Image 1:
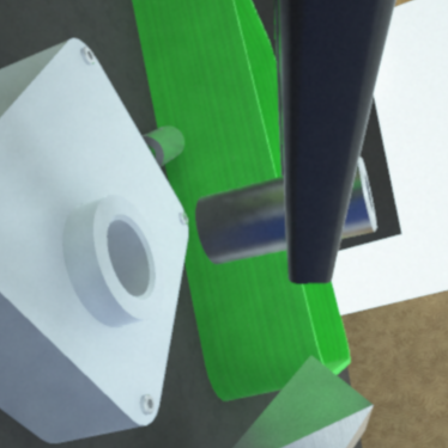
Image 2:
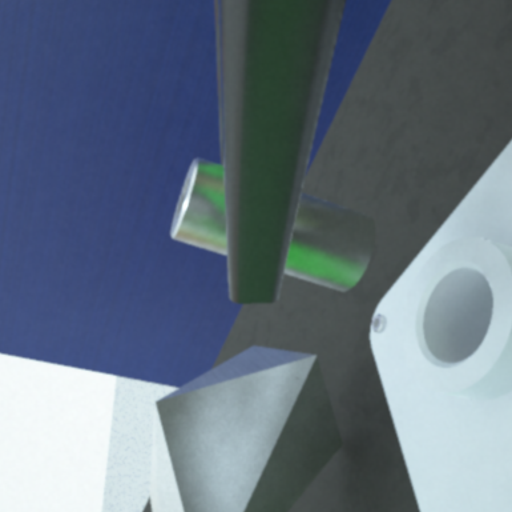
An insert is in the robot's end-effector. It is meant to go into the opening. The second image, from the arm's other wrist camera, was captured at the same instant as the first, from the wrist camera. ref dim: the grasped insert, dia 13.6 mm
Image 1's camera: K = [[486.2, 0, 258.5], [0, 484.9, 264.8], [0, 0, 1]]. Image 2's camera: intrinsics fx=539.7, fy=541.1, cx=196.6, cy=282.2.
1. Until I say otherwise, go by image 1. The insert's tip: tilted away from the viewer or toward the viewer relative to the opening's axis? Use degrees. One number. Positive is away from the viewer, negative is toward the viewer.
4

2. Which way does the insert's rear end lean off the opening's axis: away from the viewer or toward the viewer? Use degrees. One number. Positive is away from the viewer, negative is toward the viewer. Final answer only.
-4

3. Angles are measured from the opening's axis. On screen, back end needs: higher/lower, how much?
Higher, 3°

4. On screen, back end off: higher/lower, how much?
Lower, 3°

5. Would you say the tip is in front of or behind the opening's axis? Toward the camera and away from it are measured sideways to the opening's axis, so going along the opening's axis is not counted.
in front

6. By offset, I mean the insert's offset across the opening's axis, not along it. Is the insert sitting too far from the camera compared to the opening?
No
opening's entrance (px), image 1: [133, 256]
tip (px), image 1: [211, 230]
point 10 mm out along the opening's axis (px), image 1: [174, 244]
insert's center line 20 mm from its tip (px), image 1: [310, 207]
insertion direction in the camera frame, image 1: [-0.94, 0.26, 0.23]
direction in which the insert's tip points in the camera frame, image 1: [-0.94, 0.19, 0.30]
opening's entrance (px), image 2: [450, 313]
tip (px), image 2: [353, 253]
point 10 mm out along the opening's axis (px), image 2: [402, 301]
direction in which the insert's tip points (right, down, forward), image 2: [0.95, 0.28, 0.15]
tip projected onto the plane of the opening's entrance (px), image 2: [456, 280]
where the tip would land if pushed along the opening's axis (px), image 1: [118, 257]

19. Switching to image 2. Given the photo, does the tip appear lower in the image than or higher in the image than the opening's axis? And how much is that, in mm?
higher, 5.9 mm

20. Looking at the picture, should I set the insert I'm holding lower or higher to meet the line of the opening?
lower
